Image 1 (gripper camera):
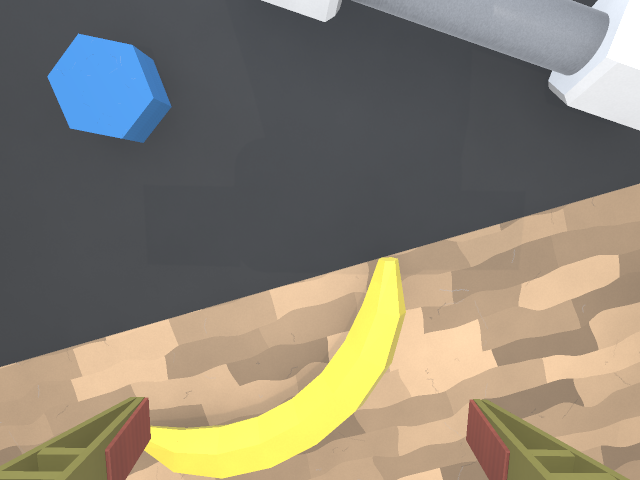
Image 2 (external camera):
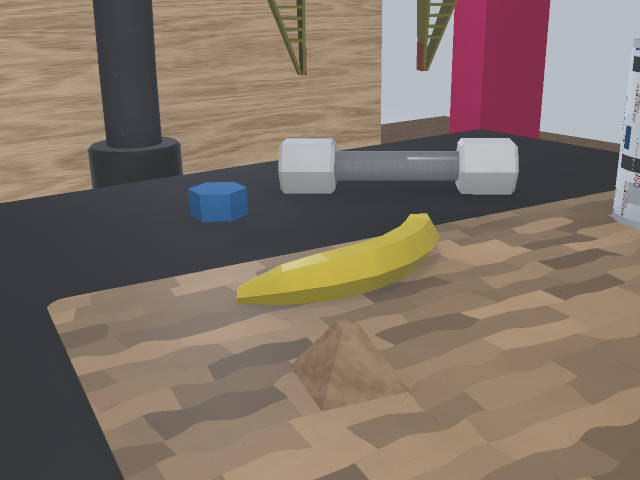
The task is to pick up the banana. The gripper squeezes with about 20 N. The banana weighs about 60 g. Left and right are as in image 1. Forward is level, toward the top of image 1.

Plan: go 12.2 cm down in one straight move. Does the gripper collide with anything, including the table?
Yes
